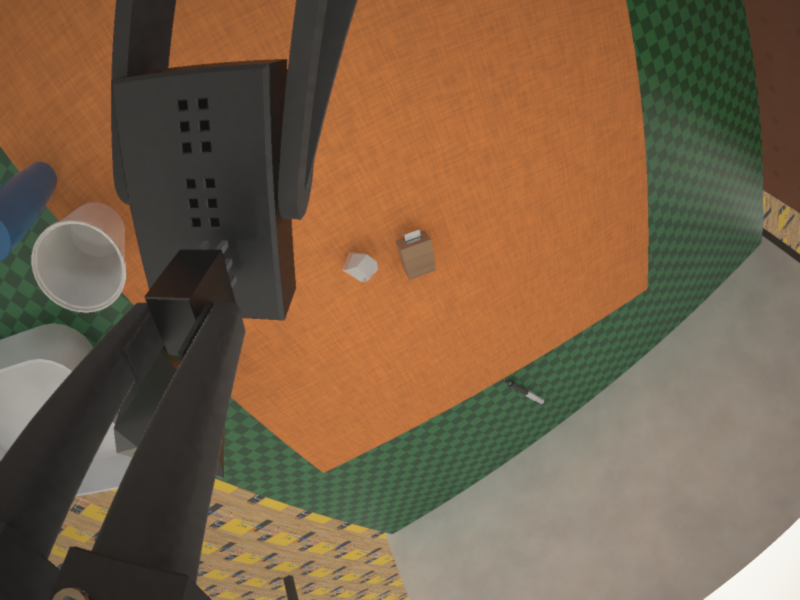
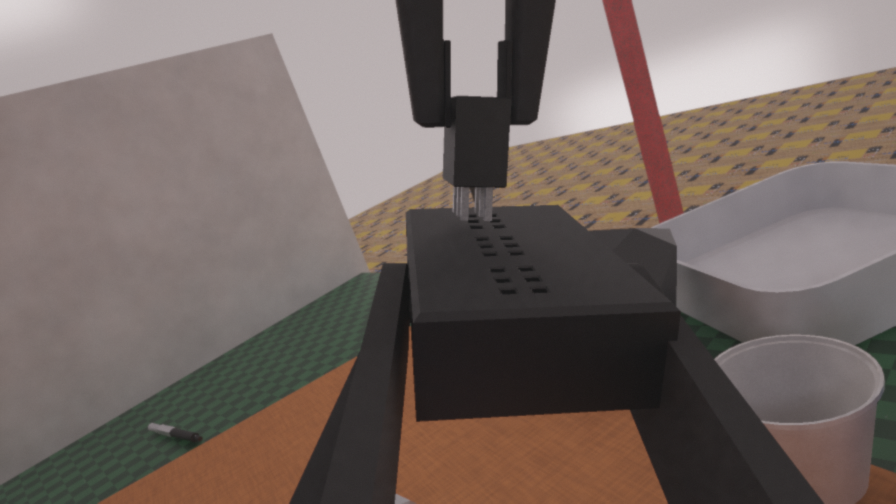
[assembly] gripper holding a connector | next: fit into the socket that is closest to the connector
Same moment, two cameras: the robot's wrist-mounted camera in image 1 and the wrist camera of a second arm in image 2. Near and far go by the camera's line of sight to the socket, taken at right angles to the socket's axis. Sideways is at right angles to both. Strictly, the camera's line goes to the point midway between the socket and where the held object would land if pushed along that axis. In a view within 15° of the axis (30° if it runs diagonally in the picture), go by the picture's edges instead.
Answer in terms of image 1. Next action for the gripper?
Tilt the connector's back end 6° closer to the camera, pivoting on its tip. Twist it 3° clockwise, as seen from its back end. Shift the connector 0.6 cm farther from the camera. Then slide it straight in.
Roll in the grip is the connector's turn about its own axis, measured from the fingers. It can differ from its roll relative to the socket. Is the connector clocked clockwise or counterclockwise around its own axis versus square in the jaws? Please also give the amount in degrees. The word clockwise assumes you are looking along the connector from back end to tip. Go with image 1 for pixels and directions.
0°
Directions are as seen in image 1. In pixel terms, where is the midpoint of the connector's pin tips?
(220, 261)
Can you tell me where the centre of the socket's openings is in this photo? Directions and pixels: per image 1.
(212, 272)
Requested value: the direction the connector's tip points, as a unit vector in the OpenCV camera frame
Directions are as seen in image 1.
[0.05, -0.62, 0.79]
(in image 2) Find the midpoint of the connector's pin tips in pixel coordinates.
(471, 216)
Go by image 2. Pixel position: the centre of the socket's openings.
(484, 221)
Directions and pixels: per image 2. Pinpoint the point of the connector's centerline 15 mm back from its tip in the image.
(474, 147)
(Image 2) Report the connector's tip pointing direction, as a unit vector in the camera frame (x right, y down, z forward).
[-0.03, 0.98, 0.21]
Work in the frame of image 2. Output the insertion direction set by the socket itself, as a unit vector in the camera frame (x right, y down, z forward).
[0.01, 0.95, 0.30]
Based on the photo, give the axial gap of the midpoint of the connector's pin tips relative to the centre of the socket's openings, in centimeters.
0.3
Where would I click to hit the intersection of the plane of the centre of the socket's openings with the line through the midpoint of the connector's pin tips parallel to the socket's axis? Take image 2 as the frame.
(471, 227)
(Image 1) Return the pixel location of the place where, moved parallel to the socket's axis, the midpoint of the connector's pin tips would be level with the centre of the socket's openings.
(223, 256)
